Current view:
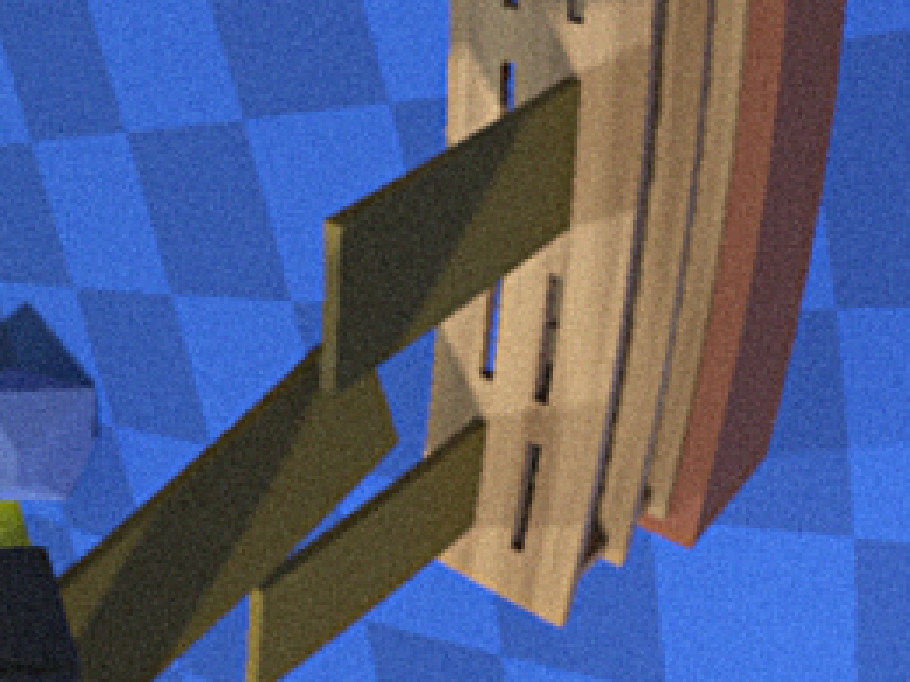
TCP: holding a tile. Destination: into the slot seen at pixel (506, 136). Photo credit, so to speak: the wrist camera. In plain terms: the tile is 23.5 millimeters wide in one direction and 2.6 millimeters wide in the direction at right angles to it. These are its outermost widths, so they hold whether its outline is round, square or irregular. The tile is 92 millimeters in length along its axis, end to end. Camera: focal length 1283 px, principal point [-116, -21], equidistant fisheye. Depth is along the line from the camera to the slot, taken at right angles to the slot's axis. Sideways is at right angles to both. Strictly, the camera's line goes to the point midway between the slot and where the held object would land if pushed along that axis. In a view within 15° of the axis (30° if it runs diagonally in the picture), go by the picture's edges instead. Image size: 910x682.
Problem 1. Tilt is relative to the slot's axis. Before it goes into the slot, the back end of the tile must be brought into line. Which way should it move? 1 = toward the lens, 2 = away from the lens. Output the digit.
1
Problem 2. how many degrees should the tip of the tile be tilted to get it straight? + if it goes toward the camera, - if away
-10.2°
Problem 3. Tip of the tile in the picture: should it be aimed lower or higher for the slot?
lower
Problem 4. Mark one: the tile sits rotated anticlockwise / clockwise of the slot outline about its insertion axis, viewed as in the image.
anticlockwise
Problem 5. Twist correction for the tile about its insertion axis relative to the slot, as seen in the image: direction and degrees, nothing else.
clockwise 9.7°
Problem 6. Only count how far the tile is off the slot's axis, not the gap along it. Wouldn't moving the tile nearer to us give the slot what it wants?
Yes
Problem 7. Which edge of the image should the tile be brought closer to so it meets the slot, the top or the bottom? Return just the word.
top
